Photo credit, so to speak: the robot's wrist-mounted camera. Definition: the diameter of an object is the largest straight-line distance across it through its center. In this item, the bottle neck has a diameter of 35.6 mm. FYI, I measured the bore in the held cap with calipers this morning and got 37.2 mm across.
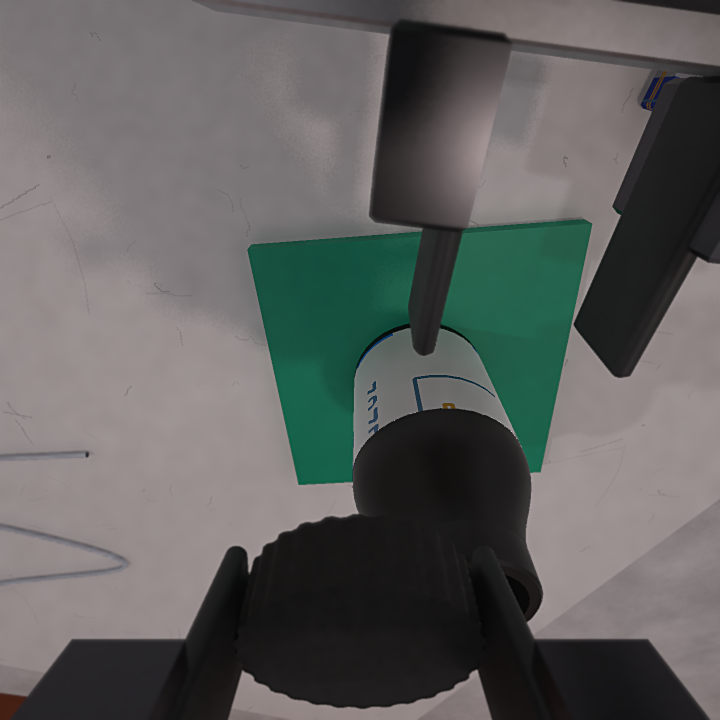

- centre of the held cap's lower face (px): [360, 586]
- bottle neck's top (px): [465, 607]
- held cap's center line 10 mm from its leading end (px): [360, 644]
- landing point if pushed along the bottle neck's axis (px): [360, 551]
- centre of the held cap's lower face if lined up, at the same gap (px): [472, 641]
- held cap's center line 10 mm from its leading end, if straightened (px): [360, 644]

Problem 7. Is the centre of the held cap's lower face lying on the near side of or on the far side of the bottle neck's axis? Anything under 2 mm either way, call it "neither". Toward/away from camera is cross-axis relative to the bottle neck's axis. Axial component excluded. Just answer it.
near side

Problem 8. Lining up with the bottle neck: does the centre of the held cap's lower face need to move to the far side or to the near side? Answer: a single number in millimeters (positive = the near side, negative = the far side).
-23.9

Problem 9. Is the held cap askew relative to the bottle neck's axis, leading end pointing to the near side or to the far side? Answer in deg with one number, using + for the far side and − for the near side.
0

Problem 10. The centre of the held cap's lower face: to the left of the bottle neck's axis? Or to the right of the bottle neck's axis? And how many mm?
21.1 mm left

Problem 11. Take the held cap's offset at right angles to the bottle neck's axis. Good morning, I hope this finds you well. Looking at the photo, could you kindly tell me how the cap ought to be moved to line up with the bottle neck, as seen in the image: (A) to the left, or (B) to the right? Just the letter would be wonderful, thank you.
B
